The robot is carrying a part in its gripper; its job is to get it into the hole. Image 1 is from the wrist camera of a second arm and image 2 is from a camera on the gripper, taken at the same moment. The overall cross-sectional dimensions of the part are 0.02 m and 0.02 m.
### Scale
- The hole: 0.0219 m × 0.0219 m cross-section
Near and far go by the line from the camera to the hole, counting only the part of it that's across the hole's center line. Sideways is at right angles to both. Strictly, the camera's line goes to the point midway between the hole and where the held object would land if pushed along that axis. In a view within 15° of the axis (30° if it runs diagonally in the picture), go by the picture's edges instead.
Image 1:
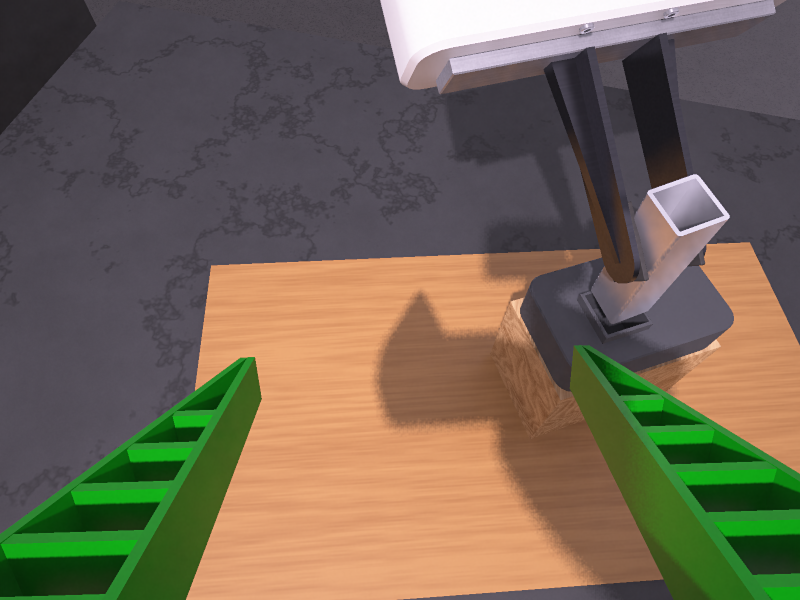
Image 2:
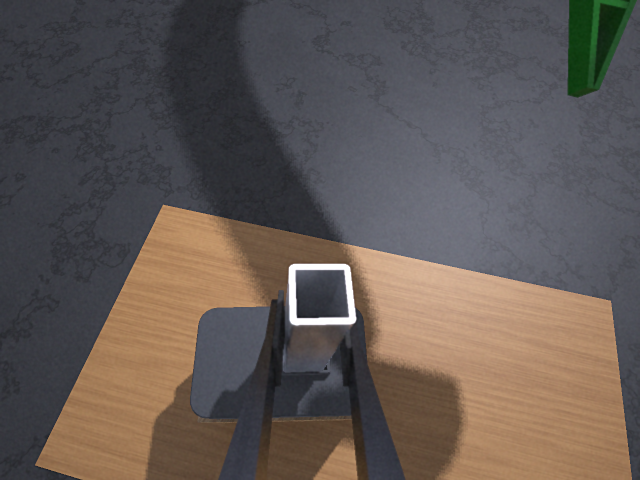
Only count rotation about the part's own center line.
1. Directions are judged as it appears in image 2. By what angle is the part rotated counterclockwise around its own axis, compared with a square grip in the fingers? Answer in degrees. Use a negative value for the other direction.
3
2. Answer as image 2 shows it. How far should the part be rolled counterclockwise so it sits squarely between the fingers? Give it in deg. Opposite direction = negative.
-3
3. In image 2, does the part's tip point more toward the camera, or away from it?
away
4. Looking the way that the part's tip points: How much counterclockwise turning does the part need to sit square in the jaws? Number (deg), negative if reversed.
-3
